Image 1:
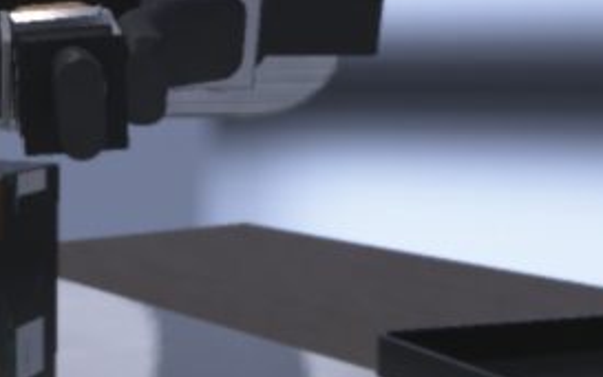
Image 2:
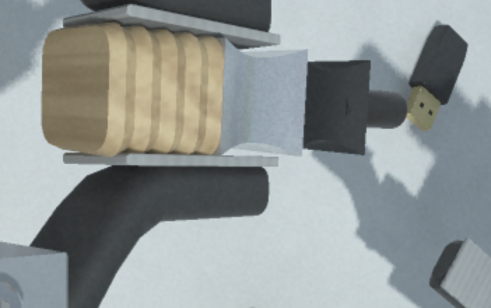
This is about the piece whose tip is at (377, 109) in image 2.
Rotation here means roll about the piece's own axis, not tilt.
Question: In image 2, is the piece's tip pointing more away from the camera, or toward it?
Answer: away
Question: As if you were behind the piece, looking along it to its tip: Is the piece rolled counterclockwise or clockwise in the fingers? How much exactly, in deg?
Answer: 4.2° clockwise
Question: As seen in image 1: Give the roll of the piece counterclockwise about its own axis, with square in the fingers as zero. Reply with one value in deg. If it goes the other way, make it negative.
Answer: 4.2
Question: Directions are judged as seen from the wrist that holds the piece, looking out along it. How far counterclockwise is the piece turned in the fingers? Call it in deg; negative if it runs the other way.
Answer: -4.2
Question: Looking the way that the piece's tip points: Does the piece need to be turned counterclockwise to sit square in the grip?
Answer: yes
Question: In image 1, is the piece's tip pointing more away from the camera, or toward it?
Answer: toward
